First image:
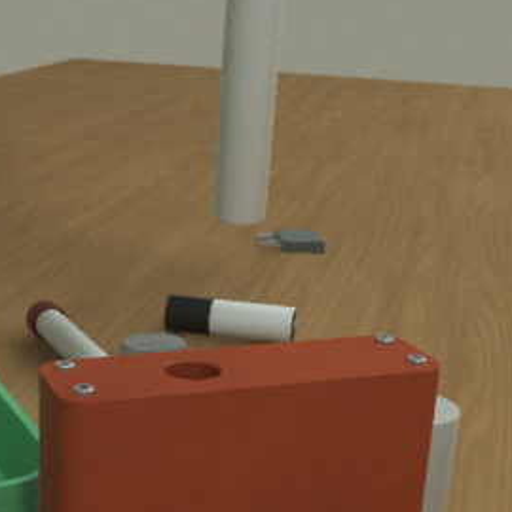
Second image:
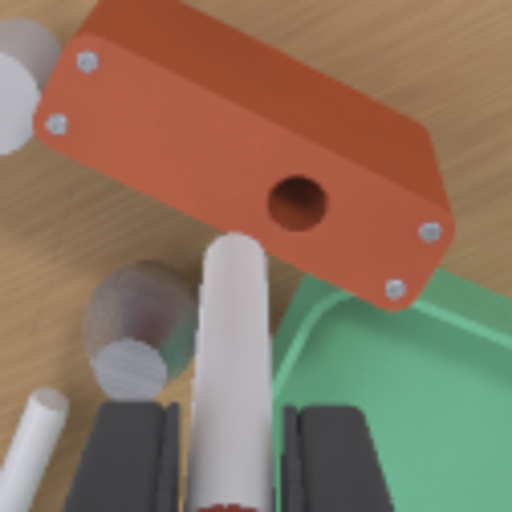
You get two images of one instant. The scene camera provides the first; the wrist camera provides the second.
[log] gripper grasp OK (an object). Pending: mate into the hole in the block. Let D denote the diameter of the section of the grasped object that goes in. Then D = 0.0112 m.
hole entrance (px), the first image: [192, 369]
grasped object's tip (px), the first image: [238, 219]
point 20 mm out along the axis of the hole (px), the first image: [196, 279]
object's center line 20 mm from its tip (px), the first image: [245, 124]
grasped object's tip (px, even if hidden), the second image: [235, 261]
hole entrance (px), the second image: [297, 205]
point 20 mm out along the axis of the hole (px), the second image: [297, 243]
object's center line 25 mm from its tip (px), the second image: [233, 315]
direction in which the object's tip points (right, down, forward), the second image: [-0.03, -0.39, 0.92]
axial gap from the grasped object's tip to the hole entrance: 31.6 mm
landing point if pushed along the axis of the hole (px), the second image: [243, 198]
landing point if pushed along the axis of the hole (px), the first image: [230, 359]

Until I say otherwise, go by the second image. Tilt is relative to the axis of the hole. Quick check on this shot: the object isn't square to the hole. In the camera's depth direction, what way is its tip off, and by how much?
Away from the camera, 3°

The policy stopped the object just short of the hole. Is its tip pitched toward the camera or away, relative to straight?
Its tip is pitched away from the camera.

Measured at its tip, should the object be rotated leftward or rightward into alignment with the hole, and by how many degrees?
Rightward, 2°

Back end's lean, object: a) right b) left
a

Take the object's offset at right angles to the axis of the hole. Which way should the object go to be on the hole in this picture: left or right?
right

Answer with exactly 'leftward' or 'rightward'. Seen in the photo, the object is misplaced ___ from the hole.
leftward

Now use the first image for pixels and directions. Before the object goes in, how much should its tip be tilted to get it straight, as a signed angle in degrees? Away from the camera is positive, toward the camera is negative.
-4°
